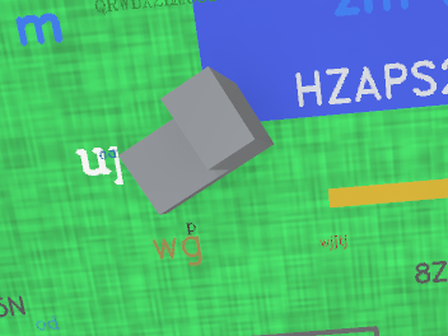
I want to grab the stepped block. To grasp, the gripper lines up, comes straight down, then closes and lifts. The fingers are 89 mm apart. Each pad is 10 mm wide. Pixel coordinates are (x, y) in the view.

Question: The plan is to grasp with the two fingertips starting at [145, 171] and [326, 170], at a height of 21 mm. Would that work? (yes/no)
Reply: no
